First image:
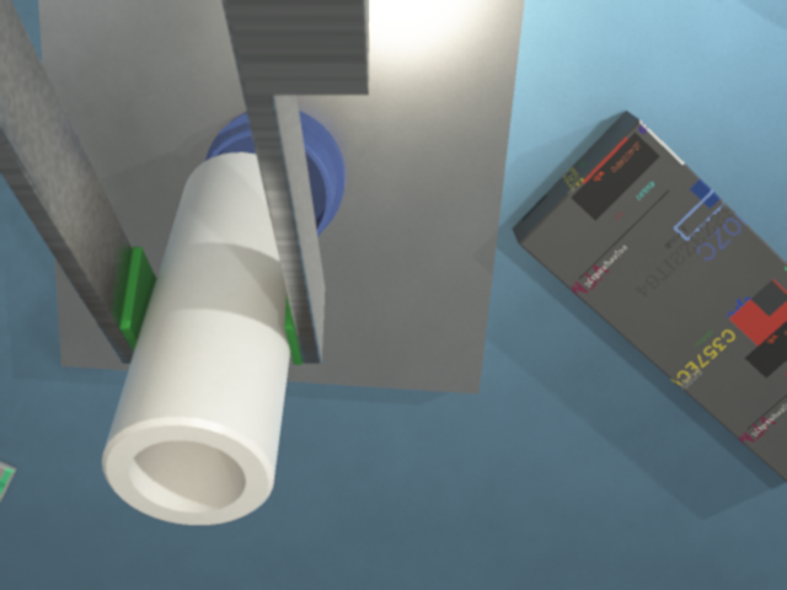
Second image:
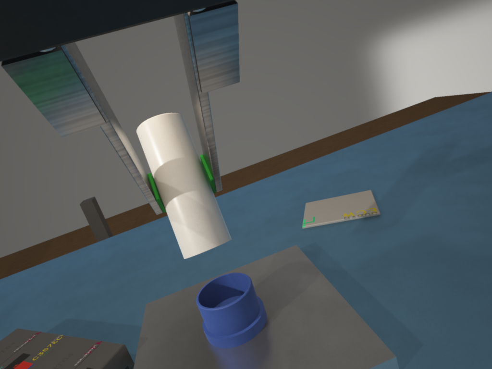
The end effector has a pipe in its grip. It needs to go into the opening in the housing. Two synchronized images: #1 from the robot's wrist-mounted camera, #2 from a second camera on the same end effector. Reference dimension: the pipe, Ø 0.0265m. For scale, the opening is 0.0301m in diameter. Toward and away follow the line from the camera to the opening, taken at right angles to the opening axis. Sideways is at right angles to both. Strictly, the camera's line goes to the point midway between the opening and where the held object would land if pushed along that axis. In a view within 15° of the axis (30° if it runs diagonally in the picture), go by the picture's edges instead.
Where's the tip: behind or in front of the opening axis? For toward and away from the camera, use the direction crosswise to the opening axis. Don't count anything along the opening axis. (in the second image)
In front
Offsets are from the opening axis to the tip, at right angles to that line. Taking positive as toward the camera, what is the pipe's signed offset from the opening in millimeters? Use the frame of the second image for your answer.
+5 mm
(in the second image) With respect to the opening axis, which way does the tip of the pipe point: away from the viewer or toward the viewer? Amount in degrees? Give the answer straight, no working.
Toward, 20.8°
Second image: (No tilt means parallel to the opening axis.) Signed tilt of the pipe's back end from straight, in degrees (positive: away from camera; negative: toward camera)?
+20.8°
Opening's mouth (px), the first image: [265, 196]
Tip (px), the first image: [245, 205]
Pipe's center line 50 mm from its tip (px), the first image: [210, 372]
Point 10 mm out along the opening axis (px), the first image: [259, 206]
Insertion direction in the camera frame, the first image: [0.00, -0.36, 0.93]
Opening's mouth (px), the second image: [223, 289]
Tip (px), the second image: [208, 248]
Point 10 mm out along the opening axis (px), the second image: [217, 274]
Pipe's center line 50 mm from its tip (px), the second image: [174, 161]
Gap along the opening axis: 29 mm
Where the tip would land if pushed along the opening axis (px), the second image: [225, 294]
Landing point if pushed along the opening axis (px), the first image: [264, 176]
